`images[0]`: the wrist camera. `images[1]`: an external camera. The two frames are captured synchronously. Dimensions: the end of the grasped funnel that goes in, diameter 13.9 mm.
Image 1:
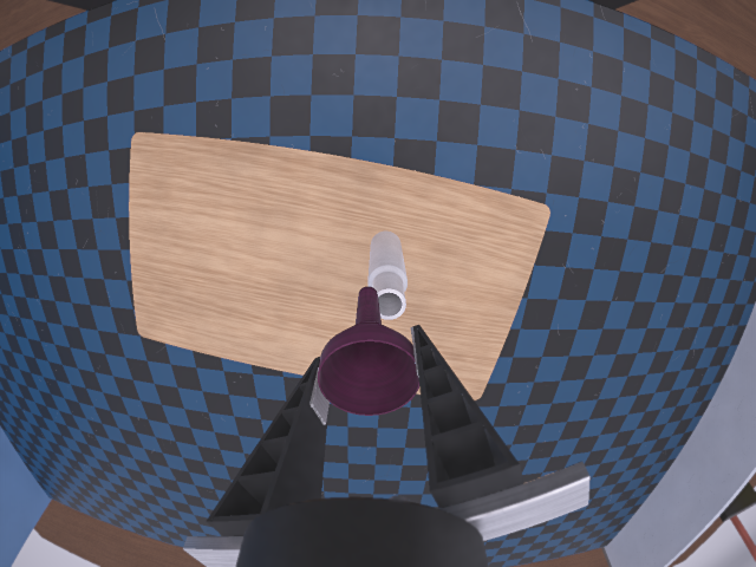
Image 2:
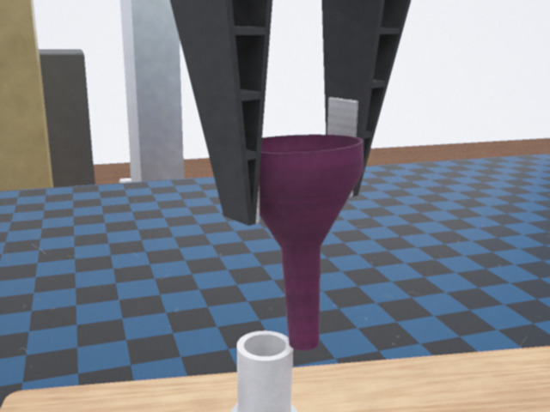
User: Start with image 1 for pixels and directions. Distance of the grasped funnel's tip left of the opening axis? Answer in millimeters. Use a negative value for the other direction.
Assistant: 12

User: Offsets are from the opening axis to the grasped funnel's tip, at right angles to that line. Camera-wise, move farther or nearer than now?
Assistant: Farther

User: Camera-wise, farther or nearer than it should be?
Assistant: Nearer

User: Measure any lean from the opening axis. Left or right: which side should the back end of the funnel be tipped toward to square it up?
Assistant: Left

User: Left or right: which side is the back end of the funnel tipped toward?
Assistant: Right

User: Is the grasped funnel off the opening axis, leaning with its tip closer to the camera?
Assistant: yes

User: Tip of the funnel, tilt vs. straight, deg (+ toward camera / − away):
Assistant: 4.4°
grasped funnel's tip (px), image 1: [368, 294]
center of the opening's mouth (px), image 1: [388, 304]
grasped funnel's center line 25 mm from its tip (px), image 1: [368, 318]
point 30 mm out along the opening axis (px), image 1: [390, 330]
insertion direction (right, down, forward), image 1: [0.00, -0.39, 0.92]
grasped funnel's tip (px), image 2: [304, 343]
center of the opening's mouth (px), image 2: [265, 345]
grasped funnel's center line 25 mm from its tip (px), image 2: [301, 278]
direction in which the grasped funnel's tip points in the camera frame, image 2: [0.05, 0.97, 0.25]
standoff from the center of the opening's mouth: 3 mm
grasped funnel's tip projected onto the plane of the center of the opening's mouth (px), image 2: [303, 349]
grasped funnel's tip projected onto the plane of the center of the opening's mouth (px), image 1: [368, 292]

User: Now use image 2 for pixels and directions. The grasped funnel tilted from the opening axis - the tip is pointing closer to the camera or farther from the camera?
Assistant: closer

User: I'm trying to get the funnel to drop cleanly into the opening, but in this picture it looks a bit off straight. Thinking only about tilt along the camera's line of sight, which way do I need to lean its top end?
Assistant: Toward the camera
